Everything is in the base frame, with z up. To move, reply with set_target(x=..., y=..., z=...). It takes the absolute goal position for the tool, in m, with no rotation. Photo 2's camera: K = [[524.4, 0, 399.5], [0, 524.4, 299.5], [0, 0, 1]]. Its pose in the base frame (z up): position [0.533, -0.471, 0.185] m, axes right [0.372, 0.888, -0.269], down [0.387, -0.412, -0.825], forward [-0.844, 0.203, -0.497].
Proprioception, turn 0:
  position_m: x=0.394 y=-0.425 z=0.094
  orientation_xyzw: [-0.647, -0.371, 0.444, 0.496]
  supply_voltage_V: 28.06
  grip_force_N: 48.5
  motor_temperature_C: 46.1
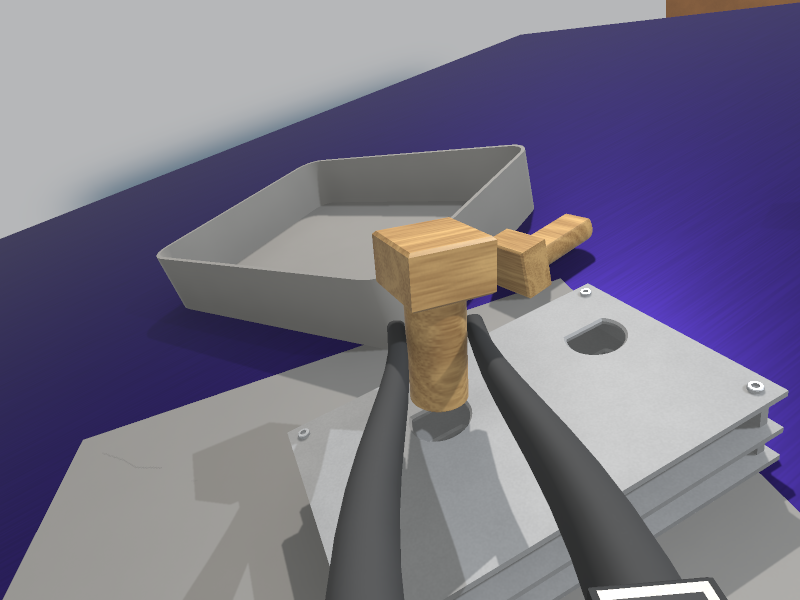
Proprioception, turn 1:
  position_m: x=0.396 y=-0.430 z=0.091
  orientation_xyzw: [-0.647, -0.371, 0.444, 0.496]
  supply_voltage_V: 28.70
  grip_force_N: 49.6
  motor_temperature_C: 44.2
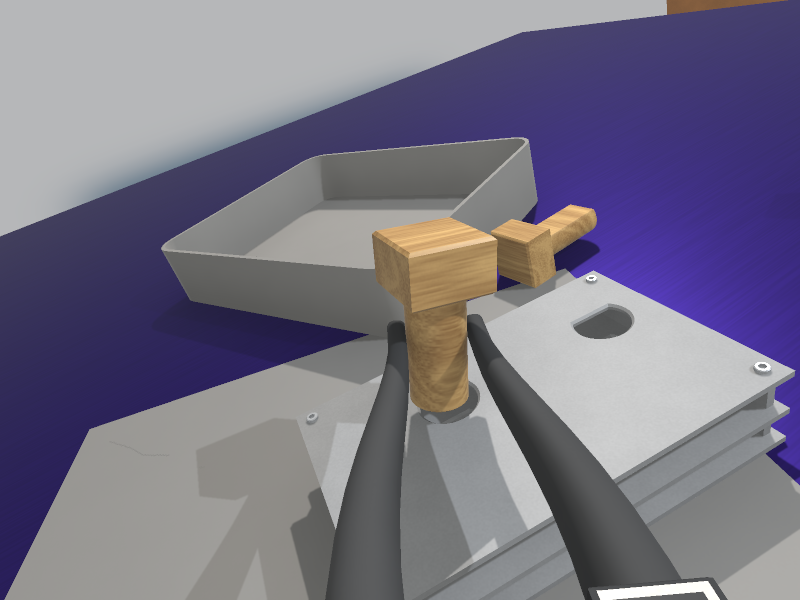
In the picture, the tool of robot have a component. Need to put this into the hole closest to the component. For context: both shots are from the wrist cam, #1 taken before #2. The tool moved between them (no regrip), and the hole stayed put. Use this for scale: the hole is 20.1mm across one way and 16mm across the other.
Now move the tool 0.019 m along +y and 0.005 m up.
set_target(x=0.396, y=-0.411, z=0.096)

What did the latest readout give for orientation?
[-0.647, -0.371, 0.444, 0.496]

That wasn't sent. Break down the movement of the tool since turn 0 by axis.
x=0.002 y=-0.005 z=-0.003

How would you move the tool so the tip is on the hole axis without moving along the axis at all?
set_target(x=0.396, y=-0.427, z=0.091)
